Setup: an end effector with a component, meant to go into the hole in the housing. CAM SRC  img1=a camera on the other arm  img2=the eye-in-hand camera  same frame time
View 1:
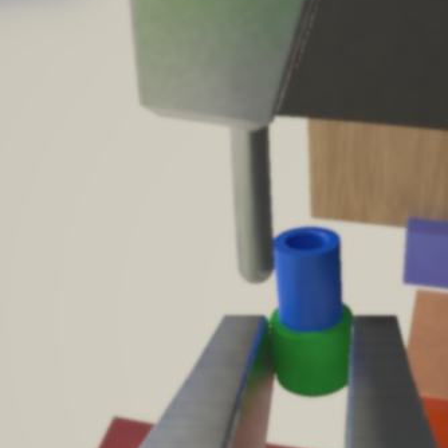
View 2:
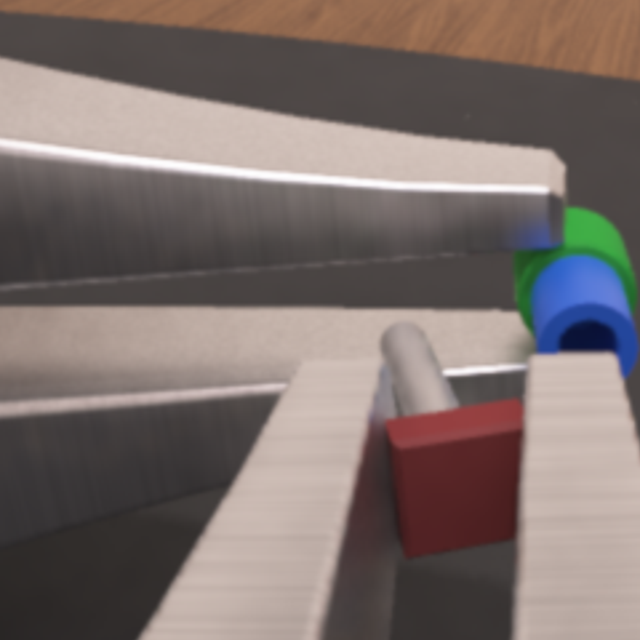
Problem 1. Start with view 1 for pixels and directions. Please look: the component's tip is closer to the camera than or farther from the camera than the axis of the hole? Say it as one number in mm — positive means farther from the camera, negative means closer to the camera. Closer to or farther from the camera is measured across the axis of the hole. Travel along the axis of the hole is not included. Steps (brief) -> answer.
View 1: tip at [256, 283], hole at [306, 240]
View 2: tip at [400, 336], hole at [588, 349]
Let g be the gap along the axis, d the offset away from view 1's camera, and s the offset to the right in view 1
s ≈ -6.9 mm
In view 1 it looks -4.7 mm out along the axis: 0.9 g + 0.43 d + 0.02 s = -4.7
In view 2 it looks -17.0 mm across the axis (right is positive): 1.0 d = -17.0
Solving: g = 3.1 mm, d = -17.0 mm
Final answer: -17.0
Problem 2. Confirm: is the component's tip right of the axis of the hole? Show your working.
Tip at [256, 283], hole at [306, 240]
Gap along the axis ≈ 3.0 mm
Pushed straight in, it lands at [259, 304]
Its miss has a component of 52.0 px left
Scale that way ≈ 7.54 px/mm
Offset = 52.0 / 7.54 = 6.9 mm
Final answer: No
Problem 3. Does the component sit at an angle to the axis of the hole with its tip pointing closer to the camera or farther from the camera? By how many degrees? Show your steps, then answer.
If it were straight, the component would be seen about 61° from end-on
It's seen about 73° from end-on
Its tail end leans 73 - 61 = 12° farther from the camera, so its tip points closer to the camera
Final answer: 12 degrees closer
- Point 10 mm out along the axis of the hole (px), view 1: [303, 174]
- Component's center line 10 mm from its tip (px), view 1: [252, 200]
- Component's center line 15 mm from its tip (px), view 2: [429, 405]
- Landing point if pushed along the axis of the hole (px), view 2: [401, 323]
